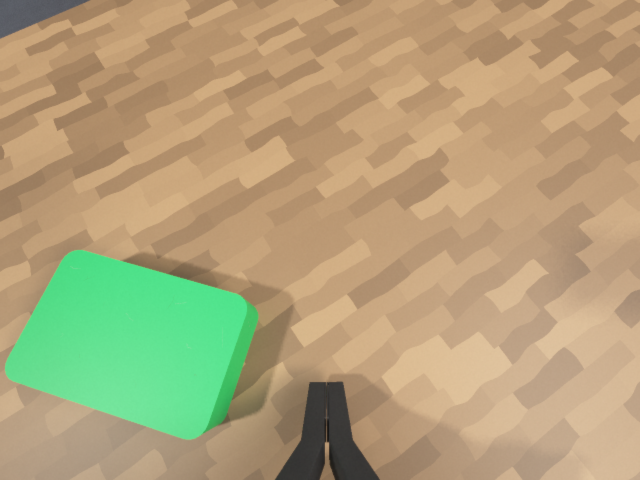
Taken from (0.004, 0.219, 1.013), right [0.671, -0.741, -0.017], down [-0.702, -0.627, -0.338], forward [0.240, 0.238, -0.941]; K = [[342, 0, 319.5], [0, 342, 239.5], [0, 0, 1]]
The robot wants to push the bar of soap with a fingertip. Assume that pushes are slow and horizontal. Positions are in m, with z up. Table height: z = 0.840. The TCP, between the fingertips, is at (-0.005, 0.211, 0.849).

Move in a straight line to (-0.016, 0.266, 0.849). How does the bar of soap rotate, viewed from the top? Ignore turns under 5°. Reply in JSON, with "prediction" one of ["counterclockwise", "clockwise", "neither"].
{"prediction": "counterclockwise"}

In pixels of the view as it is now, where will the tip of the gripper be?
(223, 326)

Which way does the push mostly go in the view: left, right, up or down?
left

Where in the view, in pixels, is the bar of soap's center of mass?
(144, 338)
